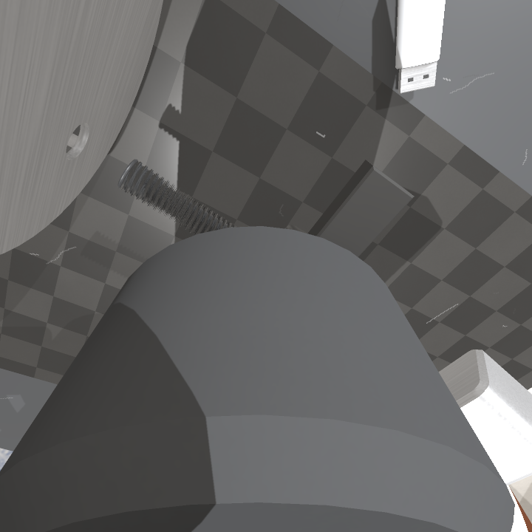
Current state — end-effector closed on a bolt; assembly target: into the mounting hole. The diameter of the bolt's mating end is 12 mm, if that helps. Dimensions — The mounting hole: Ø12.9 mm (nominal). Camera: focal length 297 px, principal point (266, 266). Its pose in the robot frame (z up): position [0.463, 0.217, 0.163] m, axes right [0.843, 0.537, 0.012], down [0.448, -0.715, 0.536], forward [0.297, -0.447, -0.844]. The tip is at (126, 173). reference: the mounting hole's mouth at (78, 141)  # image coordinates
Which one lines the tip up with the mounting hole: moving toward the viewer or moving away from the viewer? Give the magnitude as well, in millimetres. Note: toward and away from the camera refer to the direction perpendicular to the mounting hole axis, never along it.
Away, 0.4 mm

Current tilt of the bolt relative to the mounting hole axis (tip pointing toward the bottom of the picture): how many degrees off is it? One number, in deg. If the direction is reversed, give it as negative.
-4.5

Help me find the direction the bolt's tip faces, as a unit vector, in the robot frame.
[-1.00, 0.09, 0.01]

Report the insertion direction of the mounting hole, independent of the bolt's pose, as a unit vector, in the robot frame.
[-1.00, 0.00, 0.00]

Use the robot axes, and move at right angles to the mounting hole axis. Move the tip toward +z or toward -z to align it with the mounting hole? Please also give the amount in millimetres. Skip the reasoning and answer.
-z, 0.9 mm

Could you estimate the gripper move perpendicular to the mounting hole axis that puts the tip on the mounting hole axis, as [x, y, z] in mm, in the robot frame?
[0.0, 0.9, -0.9]

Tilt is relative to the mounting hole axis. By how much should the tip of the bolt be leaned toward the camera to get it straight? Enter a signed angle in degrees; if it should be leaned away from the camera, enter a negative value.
-2.6°

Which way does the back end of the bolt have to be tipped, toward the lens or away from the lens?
Toward the lens

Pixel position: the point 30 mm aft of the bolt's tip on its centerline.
(203, 222)

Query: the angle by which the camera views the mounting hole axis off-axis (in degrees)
70.3°

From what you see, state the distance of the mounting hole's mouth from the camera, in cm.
11.9 cm

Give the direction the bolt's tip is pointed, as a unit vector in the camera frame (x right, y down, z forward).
[-0.79, -0.51, -0.34]

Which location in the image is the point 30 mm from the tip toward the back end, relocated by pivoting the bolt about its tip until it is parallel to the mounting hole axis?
(207, 217)

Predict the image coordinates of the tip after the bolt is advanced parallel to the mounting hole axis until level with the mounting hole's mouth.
(75, 145)
